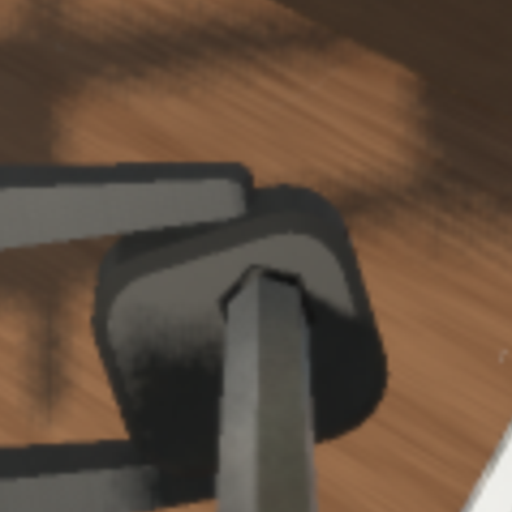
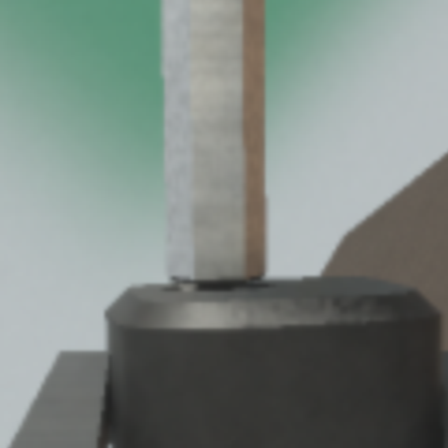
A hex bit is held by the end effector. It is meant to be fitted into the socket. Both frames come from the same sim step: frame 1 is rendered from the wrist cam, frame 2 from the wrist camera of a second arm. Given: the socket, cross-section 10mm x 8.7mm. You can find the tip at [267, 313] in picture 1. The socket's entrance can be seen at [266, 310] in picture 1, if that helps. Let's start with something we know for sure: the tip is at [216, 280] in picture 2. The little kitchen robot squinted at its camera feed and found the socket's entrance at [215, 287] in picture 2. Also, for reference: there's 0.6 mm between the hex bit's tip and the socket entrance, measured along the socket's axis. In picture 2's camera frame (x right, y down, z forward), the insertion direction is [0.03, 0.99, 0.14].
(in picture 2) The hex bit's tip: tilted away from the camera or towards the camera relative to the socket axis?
Away
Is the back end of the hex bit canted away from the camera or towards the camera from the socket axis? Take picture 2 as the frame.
Towards
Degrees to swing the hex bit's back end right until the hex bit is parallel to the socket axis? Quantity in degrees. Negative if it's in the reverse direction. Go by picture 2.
-1
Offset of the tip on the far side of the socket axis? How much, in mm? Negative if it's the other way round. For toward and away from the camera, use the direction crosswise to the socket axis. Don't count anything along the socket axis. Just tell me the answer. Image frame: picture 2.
0.0
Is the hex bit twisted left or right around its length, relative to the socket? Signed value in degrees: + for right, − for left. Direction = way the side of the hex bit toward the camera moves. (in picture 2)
-5
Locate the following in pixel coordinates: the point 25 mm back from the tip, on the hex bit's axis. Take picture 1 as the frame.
[267, 388]
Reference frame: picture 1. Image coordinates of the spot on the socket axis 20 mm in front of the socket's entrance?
[274, 364]
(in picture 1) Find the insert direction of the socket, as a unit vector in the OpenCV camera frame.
[-0.01, -0.39, 0.92]
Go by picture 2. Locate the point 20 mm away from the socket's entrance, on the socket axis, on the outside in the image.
[208, 65]
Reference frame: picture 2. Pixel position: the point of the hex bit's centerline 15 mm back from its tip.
[214, 114]
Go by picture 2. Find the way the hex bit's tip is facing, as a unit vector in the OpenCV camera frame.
[0.02, 0.98, 0.18]
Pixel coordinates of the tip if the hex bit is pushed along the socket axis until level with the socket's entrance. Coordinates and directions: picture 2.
[217, 287]
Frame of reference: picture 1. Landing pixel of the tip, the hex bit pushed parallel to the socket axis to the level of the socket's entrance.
[267, 311]
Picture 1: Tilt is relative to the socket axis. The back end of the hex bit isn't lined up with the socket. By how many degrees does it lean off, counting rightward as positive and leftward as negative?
-2°
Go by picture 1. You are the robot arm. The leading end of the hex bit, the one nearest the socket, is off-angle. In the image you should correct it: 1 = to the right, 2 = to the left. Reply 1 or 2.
2
